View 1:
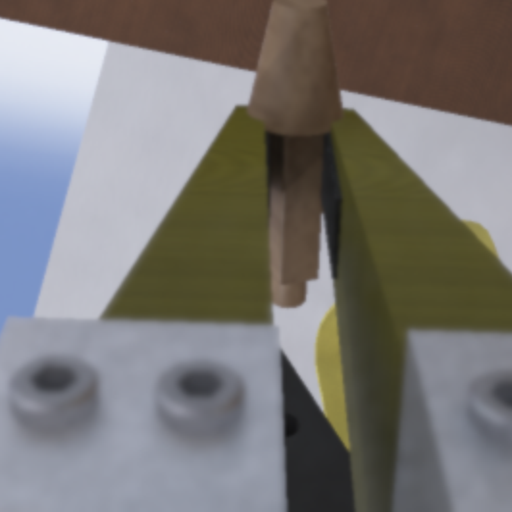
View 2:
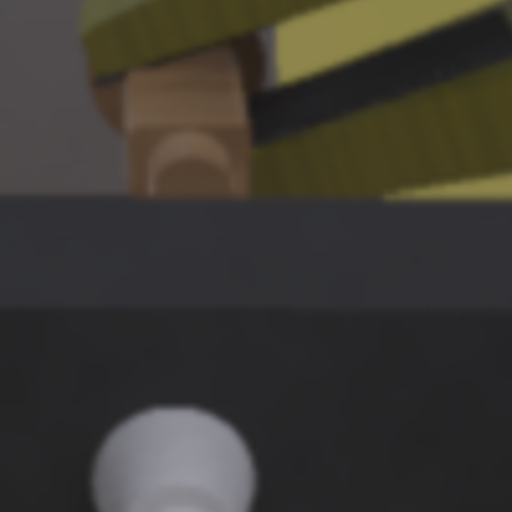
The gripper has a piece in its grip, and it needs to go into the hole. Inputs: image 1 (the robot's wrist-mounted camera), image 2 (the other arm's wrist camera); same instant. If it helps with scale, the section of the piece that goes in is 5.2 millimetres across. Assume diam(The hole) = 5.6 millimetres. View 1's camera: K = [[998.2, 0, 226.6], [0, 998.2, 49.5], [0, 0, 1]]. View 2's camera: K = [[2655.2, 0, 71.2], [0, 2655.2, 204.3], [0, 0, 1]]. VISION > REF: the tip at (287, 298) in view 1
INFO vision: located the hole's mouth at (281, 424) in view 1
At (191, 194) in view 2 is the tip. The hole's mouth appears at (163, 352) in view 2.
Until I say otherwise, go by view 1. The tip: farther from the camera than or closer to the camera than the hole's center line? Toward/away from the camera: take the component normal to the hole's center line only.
closer
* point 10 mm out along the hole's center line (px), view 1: (283, 366)
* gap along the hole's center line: 22.9 mm
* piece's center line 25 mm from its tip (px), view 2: (177, 76)
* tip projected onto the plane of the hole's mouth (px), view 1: (281, 436)
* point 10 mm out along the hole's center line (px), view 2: (158, 285)
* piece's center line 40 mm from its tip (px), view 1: (299, 20)
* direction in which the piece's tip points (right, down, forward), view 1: [-0.02, 0.95, 0.31]
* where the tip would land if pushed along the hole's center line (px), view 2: (209, 336)
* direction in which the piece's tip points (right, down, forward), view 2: [0.00, 0.34, -0.94]

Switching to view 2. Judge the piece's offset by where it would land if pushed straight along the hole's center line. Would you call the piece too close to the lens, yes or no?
Yes

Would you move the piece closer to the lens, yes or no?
No
